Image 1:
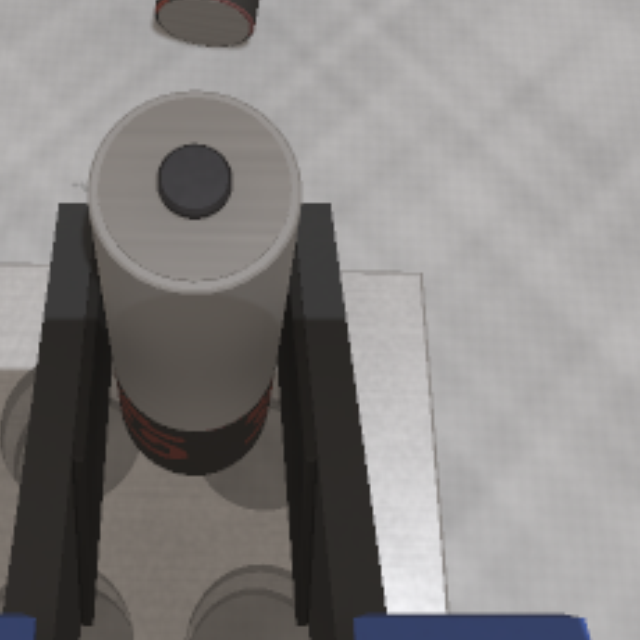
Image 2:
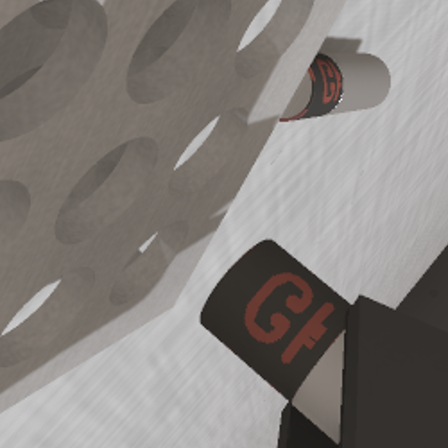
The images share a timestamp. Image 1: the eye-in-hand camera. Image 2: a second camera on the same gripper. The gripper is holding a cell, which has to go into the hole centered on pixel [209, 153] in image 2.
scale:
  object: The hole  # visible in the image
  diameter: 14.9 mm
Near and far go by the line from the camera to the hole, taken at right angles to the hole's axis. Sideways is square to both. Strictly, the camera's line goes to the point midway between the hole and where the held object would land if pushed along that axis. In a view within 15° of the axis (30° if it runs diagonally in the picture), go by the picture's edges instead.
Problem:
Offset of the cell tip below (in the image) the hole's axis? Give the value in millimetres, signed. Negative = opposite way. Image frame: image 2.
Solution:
10
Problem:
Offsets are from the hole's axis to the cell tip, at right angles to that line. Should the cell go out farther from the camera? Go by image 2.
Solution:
No
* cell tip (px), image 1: (194, 397)
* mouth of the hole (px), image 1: (71, 427)
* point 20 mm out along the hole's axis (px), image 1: (55, 369)
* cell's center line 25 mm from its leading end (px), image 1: (194, 310)
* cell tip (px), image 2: (235, 279)
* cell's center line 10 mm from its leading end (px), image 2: (292, 327)
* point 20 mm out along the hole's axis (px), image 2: (326, 247)
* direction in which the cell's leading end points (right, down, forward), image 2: [-0.78, -0.58, 0.23]
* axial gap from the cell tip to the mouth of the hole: 12 mm
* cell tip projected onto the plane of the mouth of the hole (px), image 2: (171, 225)
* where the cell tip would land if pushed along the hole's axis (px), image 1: (194, 429)
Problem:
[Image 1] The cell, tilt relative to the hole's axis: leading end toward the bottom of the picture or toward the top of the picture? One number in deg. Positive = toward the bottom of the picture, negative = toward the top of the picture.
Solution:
0
